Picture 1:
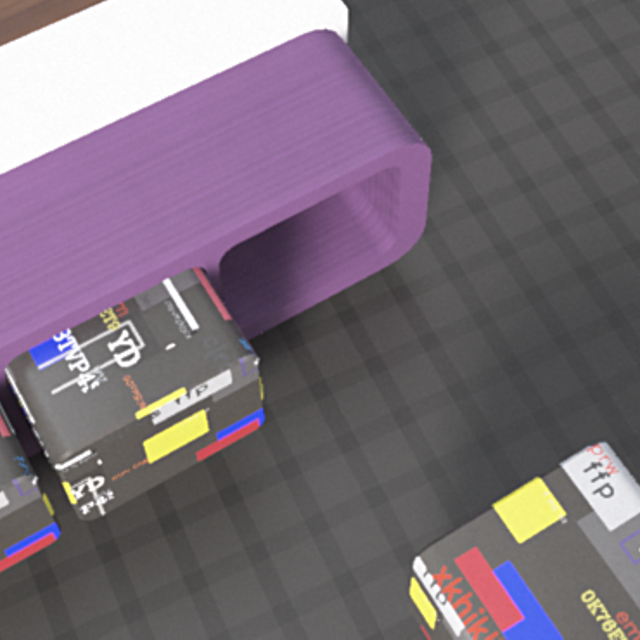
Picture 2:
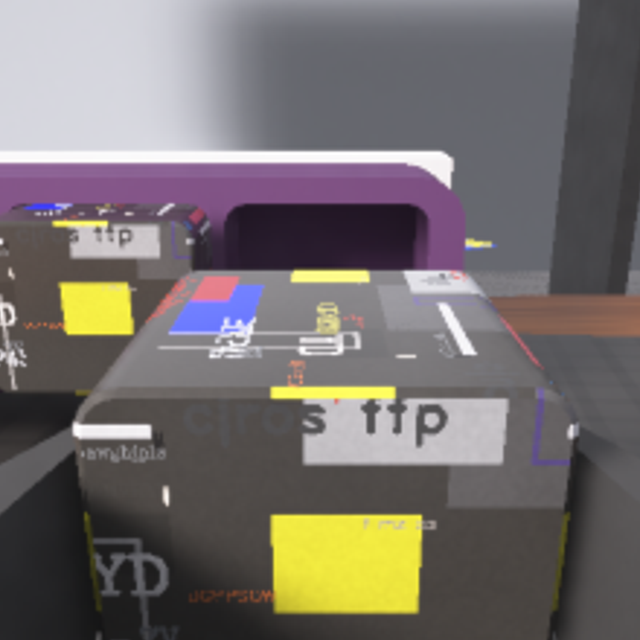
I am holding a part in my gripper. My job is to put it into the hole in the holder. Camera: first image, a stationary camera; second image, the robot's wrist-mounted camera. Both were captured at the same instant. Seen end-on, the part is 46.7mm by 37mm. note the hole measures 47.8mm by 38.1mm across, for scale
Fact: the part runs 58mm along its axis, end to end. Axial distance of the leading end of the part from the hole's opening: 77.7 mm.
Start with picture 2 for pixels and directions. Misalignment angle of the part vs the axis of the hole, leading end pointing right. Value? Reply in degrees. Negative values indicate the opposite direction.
0

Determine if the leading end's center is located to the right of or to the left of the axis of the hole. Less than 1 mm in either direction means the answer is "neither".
neither

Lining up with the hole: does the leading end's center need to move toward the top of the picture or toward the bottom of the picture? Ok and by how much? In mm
0.0 mm
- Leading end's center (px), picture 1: (504, 524)
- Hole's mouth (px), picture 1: (313, 250)
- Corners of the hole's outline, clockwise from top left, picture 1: (217, 253), (401, 160), (396, 247), (229, 335)
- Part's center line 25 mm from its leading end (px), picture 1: (576, 629)
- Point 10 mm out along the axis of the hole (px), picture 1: (335, 281)
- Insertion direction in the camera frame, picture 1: [-0.52, -0.70, 0.48]
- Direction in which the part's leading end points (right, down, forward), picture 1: [-0.52, -0.70, 0.48]
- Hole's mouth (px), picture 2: (326, 287)
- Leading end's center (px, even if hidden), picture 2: (326, 388)
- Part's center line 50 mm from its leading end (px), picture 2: (326, 533)
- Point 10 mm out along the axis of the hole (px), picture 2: (326, 296)
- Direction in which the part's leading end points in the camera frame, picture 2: [0.00, -0.42, 0.91]
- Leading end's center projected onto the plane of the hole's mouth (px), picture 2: (326, 287)
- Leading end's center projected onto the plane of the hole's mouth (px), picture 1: (312, 250)
